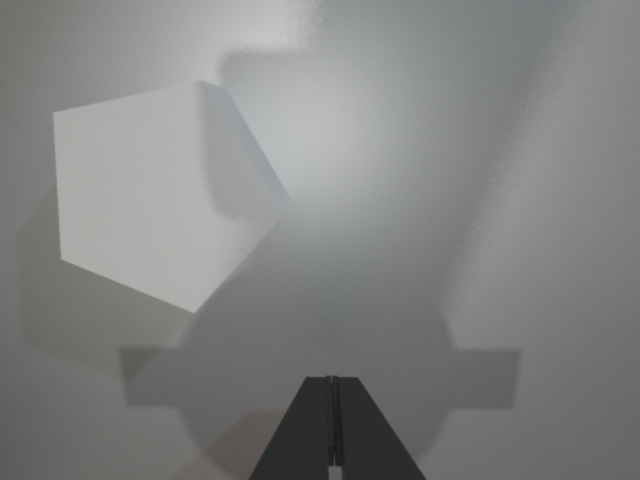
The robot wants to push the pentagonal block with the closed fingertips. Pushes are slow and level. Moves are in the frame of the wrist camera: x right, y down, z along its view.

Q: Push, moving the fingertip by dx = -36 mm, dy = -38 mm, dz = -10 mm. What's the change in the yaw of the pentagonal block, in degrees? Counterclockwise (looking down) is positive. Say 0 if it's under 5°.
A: -28

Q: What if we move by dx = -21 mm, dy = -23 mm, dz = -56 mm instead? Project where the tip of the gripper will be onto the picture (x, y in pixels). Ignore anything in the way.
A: [159, 360]

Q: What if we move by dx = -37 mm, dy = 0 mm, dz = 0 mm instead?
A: [185, 384]
